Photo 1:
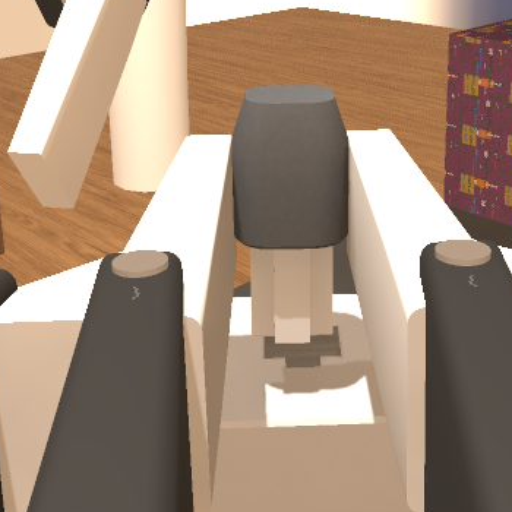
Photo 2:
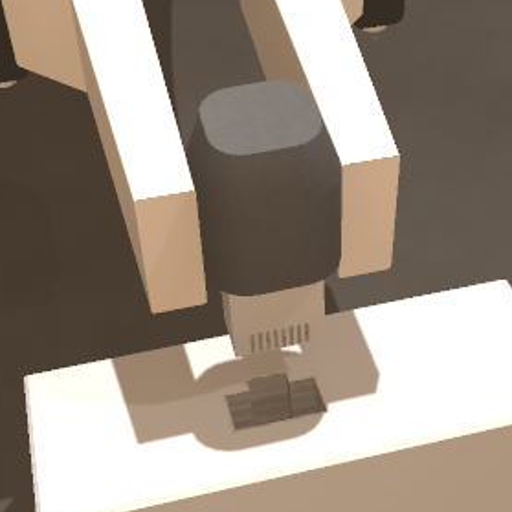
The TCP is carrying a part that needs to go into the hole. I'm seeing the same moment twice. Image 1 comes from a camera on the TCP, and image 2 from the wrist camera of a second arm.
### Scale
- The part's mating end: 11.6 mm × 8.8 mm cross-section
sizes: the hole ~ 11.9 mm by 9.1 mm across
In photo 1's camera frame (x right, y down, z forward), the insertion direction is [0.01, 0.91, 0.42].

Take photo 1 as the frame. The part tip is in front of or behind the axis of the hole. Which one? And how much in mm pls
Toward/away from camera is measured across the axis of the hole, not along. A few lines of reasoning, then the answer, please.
Photo 1: tip at (291,325), hole at (301,342)
Photo 2: tip at (274,330), hole at (275,403)
Let g be the gap along the axis, d the offset away from photo 1's camera, and s the offset to the right in photo 1
s ≈ -1.5 mm
In photo 1 it looks 2.3 mm out along the axis: 0.76 g + 0.65 d = 2.3
In photo 2 it looks 9.4 mm out along the axis: 0.74 g - 0.66 d - 0.08 s = 9.4
Solving: g = 7.7 mm, d = -5.4 mm
Final answer: 5.4 mm in front
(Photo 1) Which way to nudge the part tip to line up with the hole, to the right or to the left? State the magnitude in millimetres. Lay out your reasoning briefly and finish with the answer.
Tip at (291,325), hole at (301,342)
Gap along the axis ≈ 7.7 mm
Pushed straight in, it lands at (292,366)
Its miss has a component of 10.0 px to the left
Scale that way ≈ 6.49 px/mm
Offset = 10.0 / 6.49 = 1.5 mm
Final answer: 1.5 mm right
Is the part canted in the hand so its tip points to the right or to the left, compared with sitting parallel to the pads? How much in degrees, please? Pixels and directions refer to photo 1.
1 degree left
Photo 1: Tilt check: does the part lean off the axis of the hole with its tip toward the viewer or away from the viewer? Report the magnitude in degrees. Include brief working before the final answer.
Tip at (291,325)
30 mm back along its center line: (289,129)
If it were straight, that would be at (288,145)
The difference has a component of 20.2 px away from the viewer
At about 3.37 px/mm, that's 20.2 / 3.37 = 6.0 mm
Its rear end leans asin(6.0 / 30) = 12° that way, so its tip points toward the viewer
Final answer: 12 degrees toward
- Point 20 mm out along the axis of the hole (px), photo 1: (300,234)
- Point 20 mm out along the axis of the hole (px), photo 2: (262,278)
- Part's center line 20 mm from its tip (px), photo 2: (267,218)
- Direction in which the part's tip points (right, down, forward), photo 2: [0.00, 0.64, 0.77]
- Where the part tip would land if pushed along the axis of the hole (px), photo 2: (279,375)
